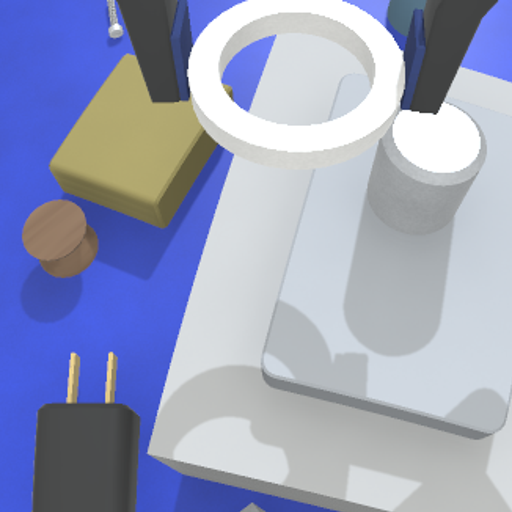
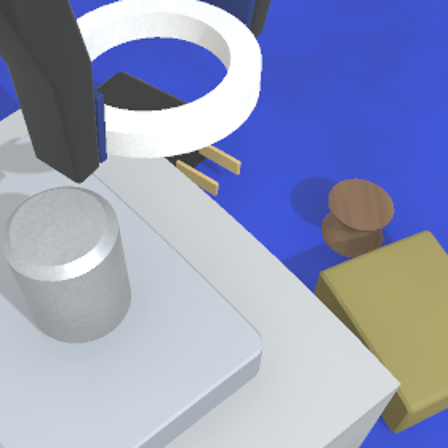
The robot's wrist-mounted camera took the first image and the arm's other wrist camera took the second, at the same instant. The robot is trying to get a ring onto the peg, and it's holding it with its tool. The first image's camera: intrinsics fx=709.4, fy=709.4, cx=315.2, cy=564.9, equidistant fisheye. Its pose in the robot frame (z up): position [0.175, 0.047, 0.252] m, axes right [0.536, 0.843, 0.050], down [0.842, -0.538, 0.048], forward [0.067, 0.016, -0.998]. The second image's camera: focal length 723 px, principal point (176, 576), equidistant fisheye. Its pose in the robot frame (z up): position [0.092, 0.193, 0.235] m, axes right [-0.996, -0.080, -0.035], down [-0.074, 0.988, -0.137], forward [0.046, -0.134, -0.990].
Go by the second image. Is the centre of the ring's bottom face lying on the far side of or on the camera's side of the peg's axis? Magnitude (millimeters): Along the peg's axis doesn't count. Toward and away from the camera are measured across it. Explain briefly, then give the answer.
The second image: leading end at (153, 83), peg at (57, 225)
The first image: leading end at (295, 86), peg at (437, 135)
Let g be the gap along the axis, d the offset away from the second image's camera, and s the offset to the right in the second image
s ≈ 21.8 mm
In the second image it looks 21.1 mm out along the axis: 0.61 g + 0.79 d - 0.1 s = 21.1
In the first image it looks 0.1 mm out along the axis: 0.56 g - 0.77 d + 0.31 s = 0.1
Solving: g = 13.9 mm, d = 18.7 mm
Answer: Far side, 18.7 mm
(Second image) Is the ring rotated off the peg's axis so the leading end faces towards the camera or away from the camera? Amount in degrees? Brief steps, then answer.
If it were straight, the ring would be seen about 47° from end-on
It's seen about 46° from end-on
Its back end leans 47 - 46 = 1° towards the camera, so its leading end points away from the camera
Answer: Away, 1°
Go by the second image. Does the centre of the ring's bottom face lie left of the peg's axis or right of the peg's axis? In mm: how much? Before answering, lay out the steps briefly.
Leading end at (153, 83), peg at (57, 225)
Gap along the axis ≈ 14.0 mm
Pushed straight on, it lands at (157, 132)
Its miss has a component of 116.3 px right
Scale that way ≈ 5.34 px/mm
Offset = 116.3 / 5.34 = 21.8 mm
Answer: Right, 21.8 mm
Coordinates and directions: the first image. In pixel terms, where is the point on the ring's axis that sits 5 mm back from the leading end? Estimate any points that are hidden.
(296, 70)
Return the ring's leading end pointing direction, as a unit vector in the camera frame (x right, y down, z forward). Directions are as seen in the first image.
[-0.07, -0.04, 1.00]
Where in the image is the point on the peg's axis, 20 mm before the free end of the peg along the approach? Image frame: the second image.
(35, 156)
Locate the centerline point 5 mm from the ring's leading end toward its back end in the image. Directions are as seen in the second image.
(151, 64)
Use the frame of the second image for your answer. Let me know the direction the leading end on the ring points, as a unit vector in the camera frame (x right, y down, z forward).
[0.04, 0.12, 0.99]
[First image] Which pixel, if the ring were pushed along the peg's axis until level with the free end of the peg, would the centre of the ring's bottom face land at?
(293, 124)
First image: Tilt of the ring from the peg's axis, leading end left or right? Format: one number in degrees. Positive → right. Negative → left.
-1
